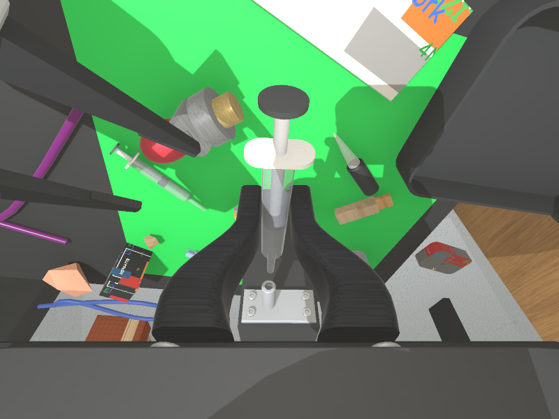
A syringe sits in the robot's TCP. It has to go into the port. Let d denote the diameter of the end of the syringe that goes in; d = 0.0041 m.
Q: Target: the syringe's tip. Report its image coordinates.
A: (270, 270)

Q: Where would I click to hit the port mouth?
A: (268, 286)

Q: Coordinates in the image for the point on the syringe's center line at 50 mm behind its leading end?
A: (275, 211)

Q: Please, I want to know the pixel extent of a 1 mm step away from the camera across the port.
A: 1.6

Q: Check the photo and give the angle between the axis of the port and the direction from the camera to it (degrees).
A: 29°

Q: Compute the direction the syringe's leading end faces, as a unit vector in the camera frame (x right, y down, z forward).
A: [-0.05, 0.60, 0.80]

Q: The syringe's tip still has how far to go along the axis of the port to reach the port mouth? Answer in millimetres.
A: 22.7 mm

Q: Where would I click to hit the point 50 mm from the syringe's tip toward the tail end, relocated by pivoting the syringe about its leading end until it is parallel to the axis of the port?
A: (270, 196)

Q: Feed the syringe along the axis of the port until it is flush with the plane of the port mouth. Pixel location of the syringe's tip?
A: (270, 292)

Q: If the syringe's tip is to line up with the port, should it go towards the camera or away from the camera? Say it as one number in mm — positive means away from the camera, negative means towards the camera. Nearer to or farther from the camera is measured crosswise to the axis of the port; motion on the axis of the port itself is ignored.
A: +3.7

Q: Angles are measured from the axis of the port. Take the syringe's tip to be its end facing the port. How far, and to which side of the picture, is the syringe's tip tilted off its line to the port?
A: 2° to the left

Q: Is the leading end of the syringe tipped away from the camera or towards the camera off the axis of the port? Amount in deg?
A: away, 8°

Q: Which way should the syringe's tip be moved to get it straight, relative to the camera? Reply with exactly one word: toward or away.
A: toward
